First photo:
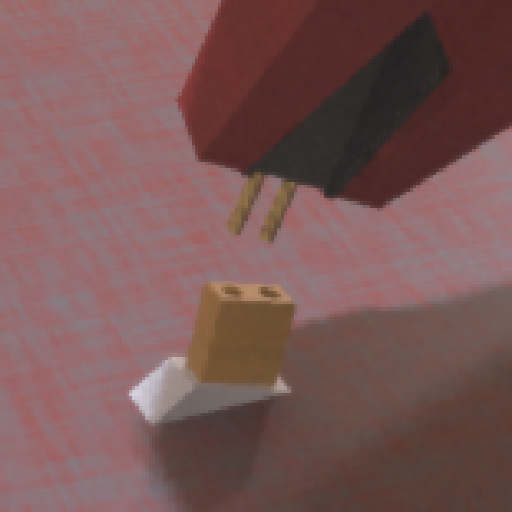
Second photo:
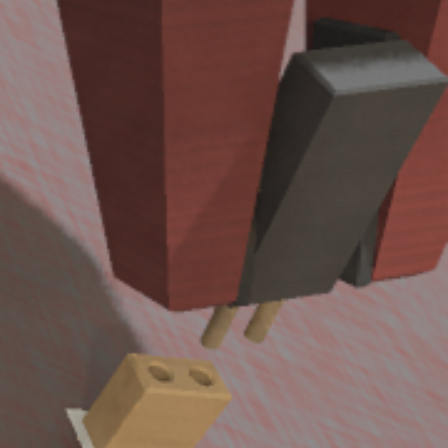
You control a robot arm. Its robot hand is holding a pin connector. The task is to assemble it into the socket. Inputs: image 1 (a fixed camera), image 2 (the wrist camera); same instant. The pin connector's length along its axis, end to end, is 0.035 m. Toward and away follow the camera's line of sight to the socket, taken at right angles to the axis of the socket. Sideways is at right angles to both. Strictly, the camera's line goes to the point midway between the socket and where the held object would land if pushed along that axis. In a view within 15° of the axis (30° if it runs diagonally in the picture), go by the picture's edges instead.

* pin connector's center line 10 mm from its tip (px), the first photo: [281, 162]
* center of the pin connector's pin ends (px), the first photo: [249, 235]
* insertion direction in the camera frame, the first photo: [-0.25, 0.84, 0.47]
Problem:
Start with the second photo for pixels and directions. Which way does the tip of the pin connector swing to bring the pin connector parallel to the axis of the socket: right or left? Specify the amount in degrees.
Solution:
7° left
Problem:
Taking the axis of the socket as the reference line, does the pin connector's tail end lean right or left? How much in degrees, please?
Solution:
7° left
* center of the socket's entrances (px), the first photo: [251, 292]
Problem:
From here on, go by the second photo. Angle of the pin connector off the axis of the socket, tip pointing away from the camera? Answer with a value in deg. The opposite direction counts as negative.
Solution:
9
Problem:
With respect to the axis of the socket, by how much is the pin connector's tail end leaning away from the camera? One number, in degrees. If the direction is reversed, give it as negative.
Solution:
-9
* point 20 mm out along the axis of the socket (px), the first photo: [289, 141]
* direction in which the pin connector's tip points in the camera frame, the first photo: [-0.41, 0.84, 0.35]
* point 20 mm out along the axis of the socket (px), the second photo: [281, 237]
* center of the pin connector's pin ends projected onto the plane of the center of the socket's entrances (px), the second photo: [198, 384]
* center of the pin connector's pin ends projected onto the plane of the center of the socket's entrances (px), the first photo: [236, 287]
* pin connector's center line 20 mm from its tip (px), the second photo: [305, 195]
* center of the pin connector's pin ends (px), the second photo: [231, 339]
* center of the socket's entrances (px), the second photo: [181, 373]
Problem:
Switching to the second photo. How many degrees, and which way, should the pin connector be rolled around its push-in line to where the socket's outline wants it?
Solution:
7° clockwise.
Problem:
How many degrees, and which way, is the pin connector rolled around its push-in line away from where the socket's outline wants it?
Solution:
7° counterclockwise.
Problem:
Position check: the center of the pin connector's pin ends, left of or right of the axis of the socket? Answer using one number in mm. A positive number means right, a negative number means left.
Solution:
2.0
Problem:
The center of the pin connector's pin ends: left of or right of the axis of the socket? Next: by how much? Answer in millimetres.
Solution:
2.0 mm right
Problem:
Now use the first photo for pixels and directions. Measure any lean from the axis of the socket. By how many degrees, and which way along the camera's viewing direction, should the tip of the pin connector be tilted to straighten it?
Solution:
7° away from the camera
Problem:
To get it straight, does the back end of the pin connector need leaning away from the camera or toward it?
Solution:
Toward the camera
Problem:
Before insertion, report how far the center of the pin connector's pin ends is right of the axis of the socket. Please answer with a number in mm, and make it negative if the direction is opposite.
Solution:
-1.9
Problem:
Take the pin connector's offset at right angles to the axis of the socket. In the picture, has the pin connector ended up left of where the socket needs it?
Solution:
Yes
